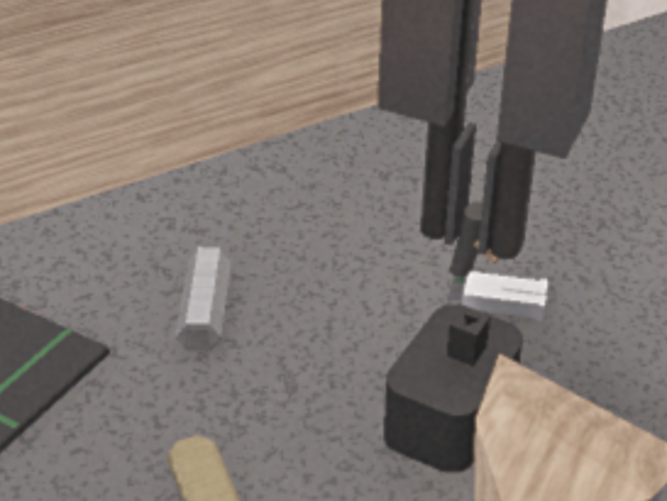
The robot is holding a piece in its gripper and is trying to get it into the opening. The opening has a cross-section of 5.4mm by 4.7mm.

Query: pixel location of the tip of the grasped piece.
(452, 297)
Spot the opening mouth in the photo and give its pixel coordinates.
(470, 319)
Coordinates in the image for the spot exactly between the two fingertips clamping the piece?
(472, 237)
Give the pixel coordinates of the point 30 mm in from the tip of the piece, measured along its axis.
(472, 229)
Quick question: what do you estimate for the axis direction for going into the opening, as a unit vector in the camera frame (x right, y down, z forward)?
[-0.11, 0.80, 0.59]
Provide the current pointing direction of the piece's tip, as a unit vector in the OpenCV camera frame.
[-0.23, 0.69, 0.68]
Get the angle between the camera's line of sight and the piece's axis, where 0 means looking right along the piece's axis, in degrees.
41°
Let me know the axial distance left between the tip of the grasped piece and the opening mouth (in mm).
3 mm
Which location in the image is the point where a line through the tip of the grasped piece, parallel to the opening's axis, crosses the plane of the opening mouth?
(452, 306)
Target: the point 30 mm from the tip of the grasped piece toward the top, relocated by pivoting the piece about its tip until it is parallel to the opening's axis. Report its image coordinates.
(460, 217)
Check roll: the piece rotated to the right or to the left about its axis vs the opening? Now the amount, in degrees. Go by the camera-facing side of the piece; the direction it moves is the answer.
Unclear from this view: probably between 28° left and 28° right. A closer look or another angle would help.
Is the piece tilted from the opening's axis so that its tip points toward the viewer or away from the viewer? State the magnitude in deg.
away, 8°
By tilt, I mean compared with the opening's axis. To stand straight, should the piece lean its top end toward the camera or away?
away
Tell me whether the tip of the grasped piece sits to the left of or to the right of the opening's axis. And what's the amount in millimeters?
left, 6 mm
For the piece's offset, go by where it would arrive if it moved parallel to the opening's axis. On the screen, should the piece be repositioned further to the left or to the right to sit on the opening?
It should be repositioned further to the right.
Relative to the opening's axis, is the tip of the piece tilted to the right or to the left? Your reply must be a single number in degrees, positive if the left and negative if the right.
7
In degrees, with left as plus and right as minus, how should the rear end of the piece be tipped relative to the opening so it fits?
+7°
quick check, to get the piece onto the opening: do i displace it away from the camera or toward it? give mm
toward the camera, 5 mm
